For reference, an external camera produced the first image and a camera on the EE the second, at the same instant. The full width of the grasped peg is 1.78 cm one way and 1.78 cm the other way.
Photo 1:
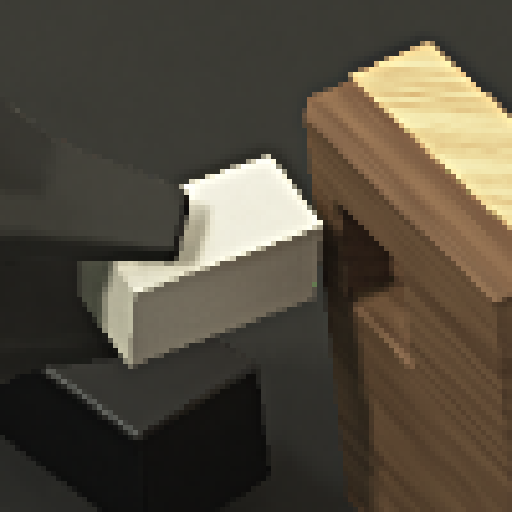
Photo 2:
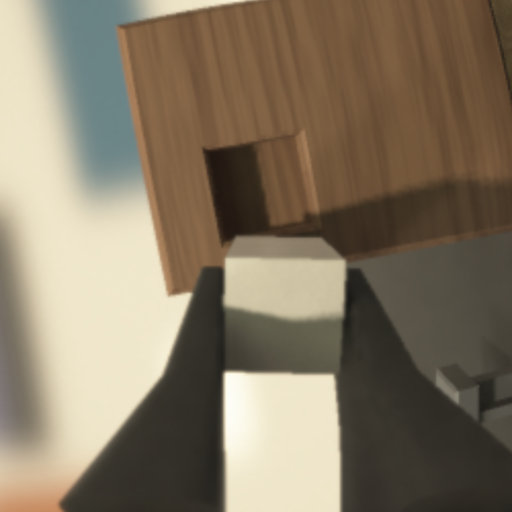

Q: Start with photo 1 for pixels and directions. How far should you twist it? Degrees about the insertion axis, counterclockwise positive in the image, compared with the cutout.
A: +11
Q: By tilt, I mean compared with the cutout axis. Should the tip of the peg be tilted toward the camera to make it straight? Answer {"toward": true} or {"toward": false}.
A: {"toward": true}
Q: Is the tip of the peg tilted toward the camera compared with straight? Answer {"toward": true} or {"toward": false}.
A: {"toward": false}
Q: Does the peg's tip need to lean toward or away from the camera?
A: It needs to lean toward the camera.
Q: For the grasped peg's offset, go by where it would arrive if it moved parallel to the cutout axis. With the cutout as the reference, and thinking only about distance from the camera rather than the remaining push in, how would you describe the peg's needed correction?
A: Closer to the camera
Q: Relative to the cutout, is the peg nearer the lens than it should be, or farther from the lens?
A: Farther
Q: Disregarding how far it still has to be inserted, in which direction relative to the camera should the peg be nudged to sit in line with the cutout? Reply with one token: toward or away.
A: toward
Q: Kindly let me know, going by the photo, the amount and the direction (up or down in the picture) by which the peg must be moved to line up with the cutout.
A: Down, 13.6 mm
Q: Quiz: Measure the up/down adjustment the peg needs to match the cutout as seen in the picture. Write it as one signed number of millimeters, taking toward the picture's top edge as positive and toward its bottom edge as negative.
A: -13.6 mm
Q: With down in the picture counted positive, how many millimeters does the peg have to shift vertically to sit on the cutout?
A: 13.6 mm
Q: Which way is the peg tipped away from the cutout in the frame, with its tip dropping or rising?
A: dropping
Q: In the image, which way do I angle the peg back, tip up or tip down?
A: Tip up
